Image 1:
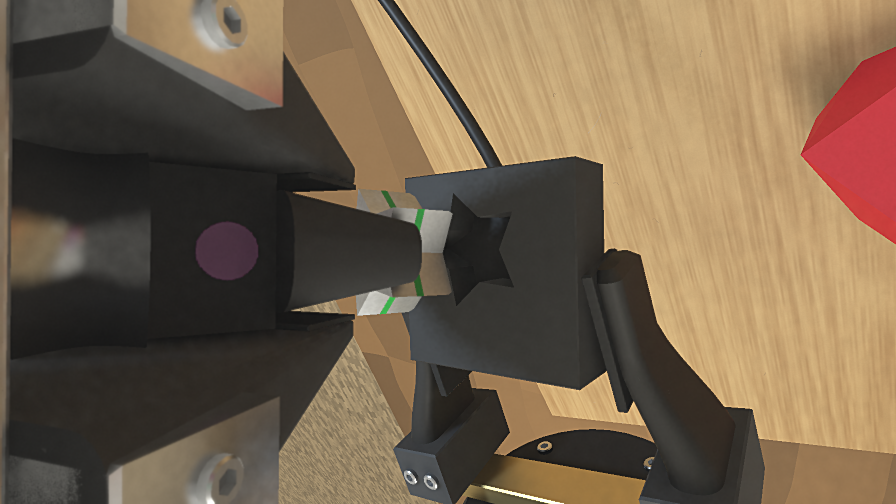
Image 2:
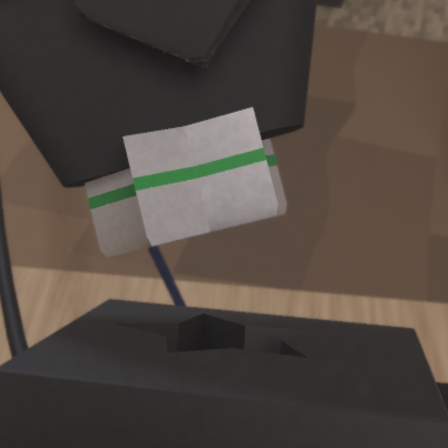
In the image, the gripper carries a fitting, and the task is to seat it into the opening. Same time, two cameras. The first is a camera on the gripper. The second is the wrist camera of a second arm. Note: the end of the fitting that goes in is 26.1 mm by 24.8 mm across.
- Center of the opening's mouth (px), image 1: (469, 249)
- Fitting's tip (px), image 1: (423, 252)
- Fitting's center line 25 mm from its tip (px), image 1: (308, 251)
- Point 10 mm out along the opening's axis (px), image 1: (443, 251)
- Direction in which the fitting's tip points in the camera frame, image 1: [0.82, 0.01, 0.57]
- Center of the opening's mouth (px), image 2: (220, 334)
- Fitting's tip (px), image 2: (201, 234)
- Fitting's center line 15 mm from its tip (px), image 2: (174, 122)
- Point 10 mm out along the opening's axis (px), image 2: (225, 256)
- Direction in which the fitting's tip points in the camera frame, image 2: [0.24, 0.96, -0.12]
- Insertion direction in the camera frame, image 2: [-0.06, 1.00, -0.01]
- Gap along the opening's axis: 12.6 mm
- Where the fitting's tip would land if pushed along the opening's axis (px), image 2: (195, 331)
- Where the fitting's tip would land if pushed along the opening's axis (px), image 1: (458, 250)
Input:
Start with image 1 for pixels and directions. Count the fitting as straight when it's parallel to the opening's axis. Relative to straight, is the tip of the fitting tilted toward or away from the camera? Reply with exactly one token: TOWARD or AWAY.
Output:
TOWARD
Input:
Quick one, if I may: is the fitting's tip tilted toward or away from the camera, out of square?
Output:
Toward
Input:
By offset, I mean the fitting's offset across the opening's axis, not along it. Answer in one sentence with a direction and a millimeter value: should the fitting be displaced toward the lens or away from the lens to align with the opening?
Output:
It should be displaced 3.2 mm toward the lens.
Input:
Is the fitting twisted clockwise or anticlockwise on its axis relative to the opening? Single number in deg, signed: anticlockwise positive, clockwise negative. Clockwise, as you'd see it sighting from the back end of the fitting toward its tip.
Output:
0.0
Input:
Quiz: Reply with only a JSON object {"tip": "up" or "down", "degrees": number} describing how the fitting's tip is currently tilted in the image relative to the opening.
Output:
{"tip": "down", "degrees": 3.8}
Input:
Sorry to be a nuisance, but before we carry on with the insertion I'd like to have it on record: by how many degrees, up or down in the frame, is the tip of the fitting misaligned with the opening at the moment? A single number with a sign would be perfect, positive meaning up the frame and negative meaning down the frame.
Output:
-3.8°
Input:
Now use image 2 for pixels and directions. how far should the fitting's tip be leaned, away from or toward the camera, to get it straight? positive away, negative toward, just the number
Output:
+5.5°
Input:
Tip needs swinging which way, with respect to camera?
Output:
Away from the camera.
